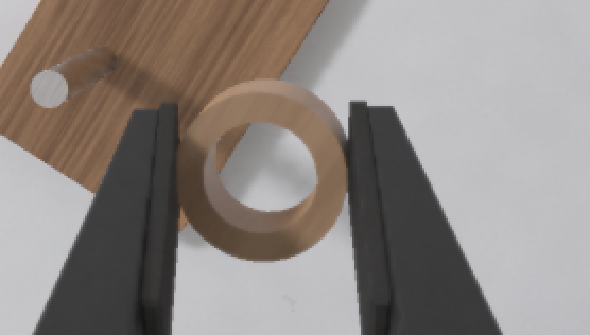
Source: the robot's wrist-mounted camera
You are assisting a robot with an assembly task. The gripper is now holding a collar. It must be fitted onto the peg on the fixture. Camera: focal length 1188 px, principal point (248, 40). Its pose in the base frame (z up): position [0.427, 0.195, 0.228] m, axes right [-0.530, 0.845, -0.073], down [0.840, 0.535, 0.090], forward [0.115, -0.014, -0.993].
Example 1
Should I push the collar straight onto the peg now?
Not yet. Swing the collar's back end 3 degrees right and 3 degrees up in the image, pivoting on its leading end. Shift the collar 39.3 mm left. Then slide it straight on.

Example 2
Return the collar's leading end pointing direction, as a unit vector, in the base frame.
[-0.08, 0.02, -1.00]

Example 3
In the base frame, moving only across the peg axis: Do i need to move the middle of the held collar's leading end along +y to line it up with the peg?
no

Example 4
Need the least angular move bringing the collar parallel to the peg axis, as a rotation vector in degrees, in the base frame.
[-1, -4, 0]

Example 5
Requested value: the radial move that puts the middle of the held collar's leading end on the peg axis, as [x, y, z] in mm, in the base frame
[21.9, -32.6, 0.0]
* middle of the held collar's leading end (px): (268, 159)
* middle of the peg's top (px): (49, 89)
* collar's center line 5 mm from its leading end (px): (263, 171)
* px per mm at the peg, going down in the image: 6.1
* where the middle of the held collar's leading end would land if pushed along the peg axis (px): (291, 84)
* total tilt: 5 degrees
